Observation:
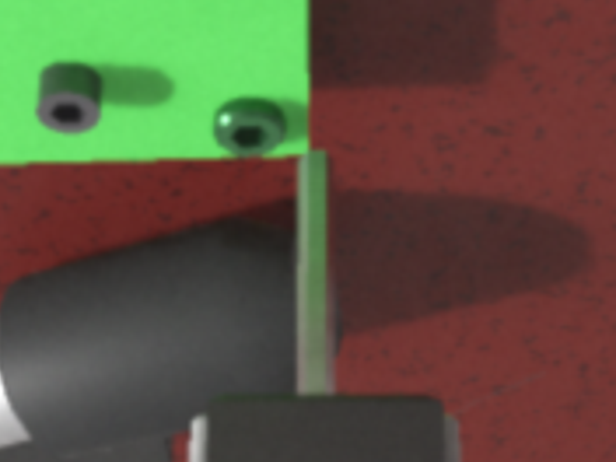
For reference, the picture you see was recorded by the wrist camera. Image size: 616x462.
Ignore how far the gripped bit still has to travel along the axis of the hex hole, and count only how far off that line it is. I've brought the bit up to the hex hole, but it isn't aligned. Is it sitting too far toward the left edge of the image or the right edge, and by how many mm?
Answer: The right edge, 22 mm

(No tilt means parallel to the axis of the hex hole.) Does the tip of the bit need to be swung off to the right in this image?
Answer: No.

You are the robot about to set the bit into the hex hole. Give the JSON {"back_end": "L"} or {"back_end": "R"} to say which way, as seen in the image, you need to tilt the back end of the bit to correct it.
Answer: {"back_end": "R"}

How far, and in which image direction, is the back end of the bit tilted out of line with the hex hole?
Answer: 2° to the left

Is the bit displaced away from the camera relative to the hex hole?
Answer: Yes
